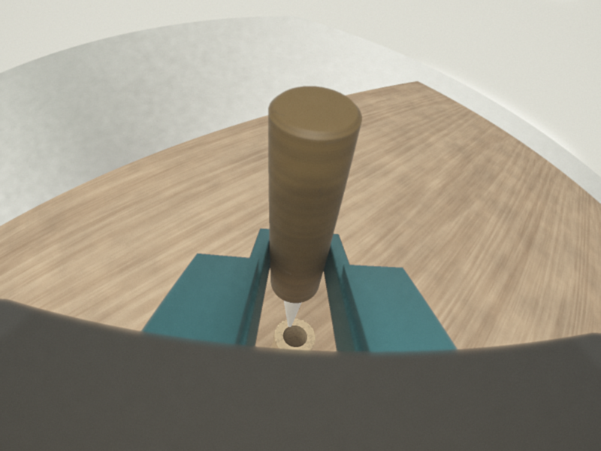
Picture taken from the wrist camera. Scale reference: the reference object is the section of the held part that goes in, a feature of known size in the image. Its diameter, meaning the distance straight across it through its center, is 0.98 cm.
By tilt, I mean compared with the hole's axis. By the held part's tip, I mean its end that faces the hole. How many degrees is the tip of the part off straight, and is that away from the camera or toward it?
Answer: 10°, away from the camera
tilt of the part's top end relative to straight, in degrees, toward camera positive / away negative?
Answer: +10°
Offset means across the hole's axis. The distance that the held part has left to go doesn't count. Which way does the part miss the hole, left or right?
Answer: left
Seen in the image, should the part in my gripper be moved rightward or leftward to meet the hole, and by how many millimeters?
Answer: Rightward, 4.1 mm
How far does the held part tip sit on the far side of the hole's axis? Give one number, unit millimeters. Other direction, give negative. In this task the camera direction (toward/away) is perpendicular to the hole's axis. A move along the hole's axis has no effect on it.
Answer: +3.9
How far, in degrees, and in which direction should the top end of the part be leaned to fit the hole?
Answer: 3° to the right
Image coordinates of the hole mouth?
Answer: (295, 336)
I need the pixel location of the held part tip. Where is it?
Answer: (289, 325)
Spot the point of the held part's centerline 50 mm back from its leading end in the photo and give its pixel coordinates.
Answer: (295, 279)
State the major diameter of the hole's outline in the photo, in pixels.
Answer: 25 px
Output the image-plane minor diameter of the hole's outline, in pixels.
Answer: 22 px
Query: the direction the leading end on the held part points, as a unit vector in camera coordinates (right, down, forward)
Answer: [-0.06, 0.57, 0.82]
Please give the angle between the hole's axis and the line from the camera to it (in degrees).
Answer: 26°
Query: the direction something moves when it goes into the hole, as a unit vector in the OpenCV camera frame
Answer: [-0.15, 0.68, 0.71]
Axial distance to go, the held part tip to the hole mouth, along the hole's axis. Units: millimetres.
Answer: 1.8 mm
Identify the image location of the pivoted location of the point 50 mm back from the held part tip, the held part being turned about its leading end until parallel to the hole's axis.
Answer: (308, 261)
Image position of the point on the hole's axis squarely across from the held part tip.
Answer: (295, 334)
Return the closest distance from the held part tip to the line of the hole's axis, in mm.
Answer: 5.7 mm
